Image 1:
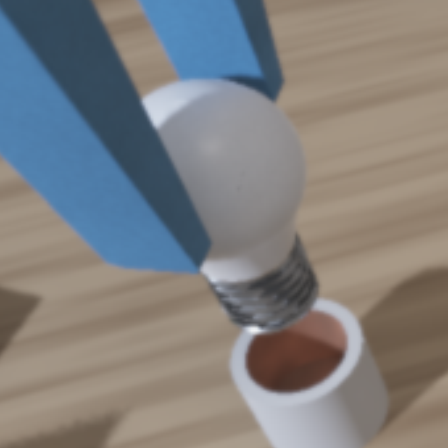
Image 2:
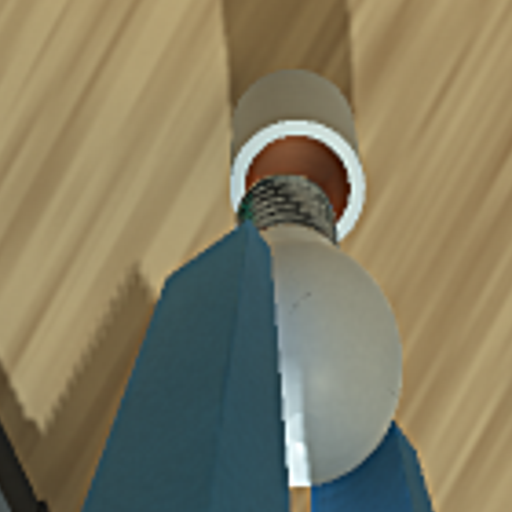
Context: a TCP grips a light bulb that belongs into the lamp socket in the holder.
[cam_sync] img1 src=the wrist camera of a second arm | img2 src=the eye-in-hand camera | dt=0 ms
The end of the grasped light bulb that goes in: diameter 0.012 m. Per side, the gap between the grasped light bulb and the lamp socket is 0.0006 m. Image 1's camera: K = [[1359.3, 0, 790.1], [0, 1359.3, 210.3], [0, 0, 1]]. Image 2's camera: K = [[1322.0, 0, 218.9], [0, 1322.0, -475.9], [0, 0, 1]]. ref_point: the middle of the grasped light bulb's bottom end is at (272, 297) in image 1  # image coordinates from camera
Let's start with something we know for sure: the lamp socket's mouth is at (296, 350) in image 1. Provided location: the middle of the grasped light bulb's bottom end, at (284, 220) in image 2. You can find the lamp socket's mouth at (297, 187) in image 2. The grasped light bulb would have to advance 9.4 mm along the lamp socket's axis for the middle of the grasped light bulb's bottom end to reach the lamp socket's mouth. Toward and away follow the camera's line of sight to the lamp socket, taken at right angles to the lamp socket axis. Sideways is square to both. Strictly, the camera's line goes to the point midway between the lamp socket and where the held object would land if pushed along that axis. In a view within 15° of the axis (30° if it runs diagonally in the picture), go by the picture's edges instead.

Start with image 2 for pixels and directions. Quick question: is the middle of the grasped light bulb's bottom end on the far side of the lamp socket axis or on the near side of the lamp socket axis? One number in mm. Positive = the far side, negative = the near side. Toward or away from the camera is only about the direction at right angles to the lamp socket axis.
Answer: -1
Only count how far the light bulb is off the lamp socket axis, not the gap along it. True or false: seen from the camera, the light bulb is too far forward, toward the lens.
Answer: True
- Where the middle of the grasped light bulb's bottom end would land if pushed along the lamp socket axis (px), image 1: (293, 338)
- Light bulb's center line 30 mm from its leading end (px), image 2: (300, 388)
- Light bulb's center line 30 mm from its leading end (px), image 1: (195, 142)
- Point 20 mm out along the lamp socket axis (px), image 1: (250, 259)
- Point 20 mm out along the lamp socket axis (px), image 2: (304, 279)
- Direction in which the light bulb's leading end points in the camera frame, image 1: [-0.02, 0.61, 0.79]
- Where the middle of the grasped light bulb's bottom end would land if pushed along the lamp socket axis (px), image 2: (282, 180)
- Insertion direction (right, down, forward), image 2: [0.02, 0.00, 1.00]
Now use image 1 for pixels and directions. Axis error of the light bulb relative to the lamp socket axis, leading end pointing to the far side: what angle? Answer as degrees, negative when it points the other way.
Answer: 1.3
